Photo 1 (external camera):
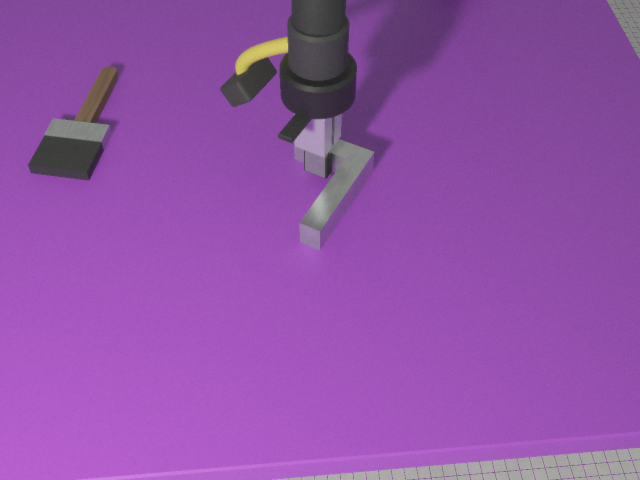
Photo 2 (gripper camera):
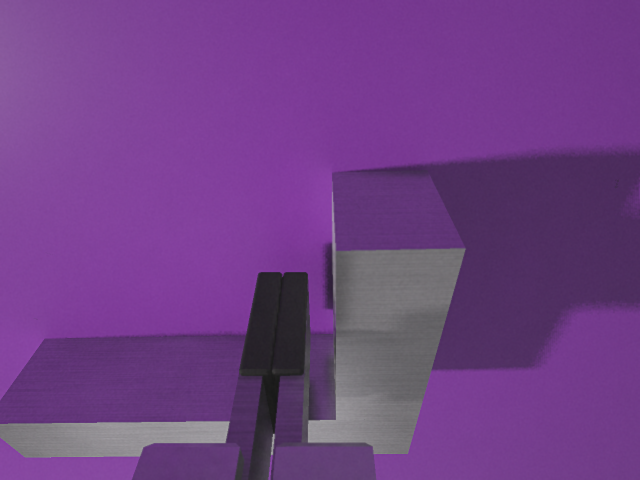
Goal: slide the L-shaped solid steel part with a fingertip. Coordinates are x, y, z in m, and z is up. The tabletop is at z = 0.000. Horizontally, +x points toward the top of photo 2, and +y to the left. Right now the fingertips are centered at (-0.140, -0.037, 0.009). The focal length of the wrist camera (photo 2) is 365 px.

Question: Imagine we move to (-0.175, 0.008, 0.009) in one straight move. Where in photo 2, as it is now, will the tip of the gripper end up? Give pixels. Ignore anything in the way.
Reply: (157, 376)

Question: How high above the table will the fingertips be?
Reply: 0.009 m

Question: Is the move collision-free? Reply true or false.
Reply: false

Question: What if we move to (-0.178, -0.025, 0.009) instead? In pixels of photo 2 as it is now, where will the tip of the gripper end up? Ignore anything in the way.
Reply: (258, 382)
